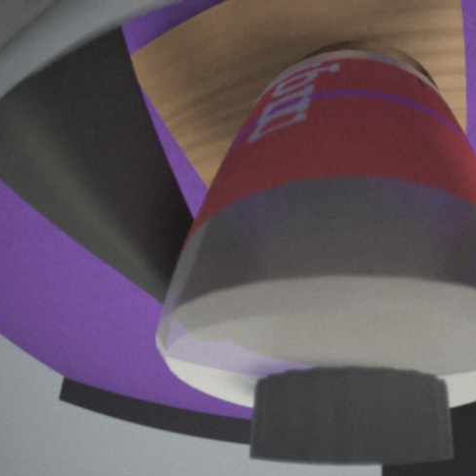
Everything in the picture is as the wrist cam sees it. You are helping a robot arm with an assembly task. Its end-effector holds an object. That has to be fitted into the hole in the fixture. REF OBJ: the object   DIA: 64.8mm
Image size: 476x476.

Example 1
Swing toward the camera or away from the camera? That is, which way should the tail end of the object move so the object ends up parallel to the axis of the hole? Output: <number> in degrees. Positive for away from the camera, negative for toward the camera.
0

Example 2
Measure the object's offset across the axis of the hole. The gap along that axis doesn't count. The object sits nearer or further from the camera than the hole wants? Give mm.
Nearer, 3.4 mm.

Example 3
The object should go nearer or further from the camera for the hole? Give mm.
Further, 3.4 mm.

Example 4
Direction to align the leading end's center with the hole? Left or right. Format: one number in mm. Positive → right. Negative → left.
2.4

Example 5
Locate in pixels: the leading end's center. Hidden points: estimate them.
(351, 147)

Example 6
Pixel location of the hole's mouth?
(357, 122)

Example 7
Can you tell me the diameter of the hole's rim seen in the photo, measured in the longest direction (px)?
172 px

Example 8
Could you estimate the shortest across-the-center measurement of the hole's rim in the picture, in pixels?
146 px

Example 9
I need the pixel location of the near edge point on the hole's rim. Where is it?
(356, 40)

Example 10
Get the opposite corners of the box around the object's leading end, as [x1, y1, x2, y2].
[255, 55, 446, 214]

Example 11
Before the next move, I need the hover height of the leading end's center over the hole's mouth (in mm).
24.3 mm

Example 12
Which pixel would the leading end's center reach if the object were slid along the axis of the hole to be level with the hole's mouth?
(351, 115)
